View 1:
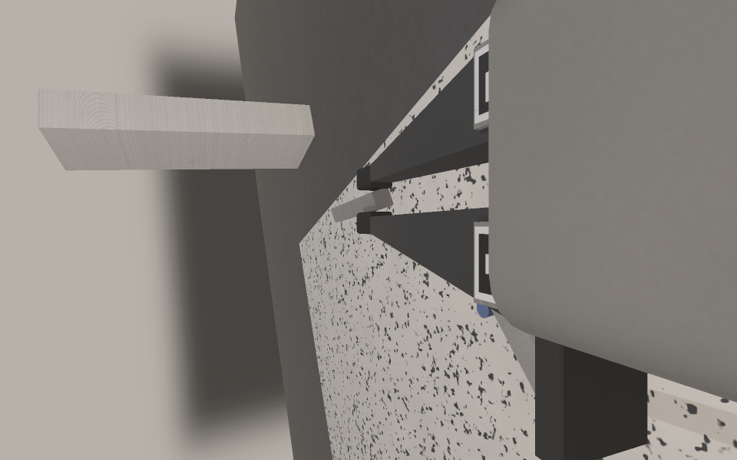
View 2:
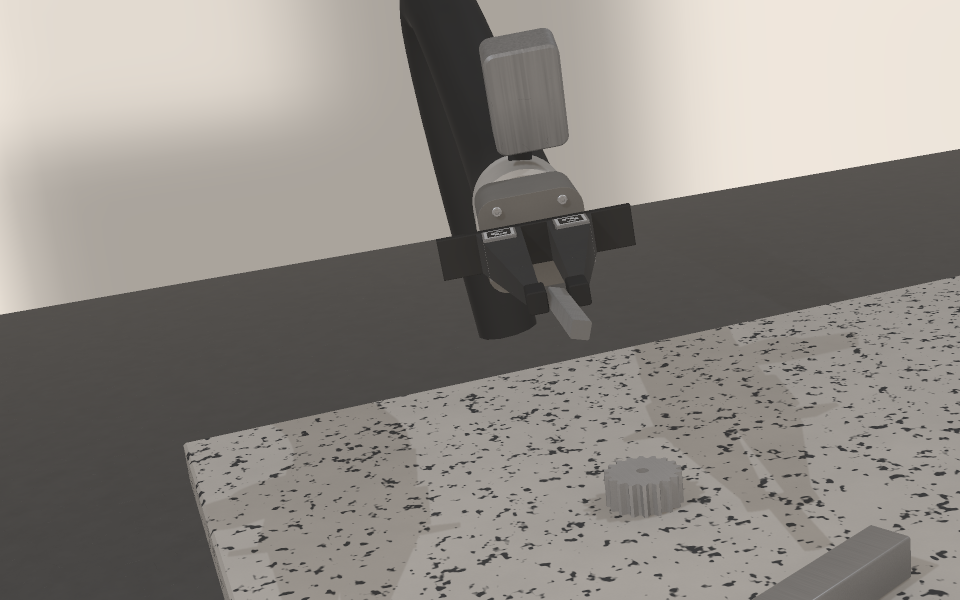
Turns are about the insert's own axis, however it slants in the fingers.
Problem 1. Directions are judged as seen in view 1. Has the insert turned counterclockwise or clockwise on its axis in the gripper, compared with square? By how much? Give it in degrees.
counterclockwise, 18.1°

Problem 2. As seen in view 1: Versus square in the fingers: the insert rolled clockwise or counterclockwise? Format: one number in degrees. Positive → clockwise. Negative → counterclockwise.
-18.1
